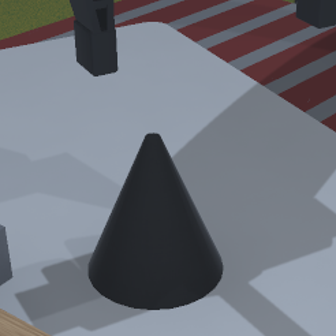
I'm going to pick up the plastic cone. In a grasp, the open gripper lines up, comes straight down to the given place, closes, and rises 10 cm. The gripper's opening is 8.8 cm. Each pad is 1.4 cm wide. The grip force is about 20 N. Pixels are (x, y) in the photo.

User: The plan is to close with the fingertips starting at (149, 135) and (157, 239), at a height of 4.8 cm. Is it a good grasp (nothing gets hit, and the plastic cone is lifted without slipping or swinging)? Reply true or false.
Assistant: true
